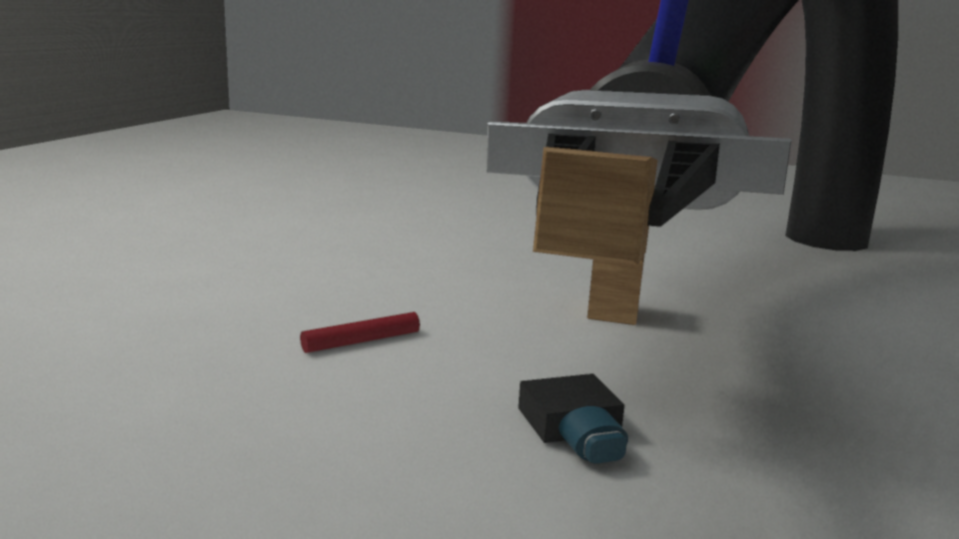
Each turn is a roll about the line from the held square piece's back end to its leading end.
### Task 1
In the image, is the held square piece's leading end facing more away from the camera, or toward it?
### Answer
Toward
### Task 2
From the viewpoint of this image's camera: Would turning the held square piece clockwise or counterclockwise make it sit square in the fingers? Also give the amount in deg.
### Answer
2° counterclockwise
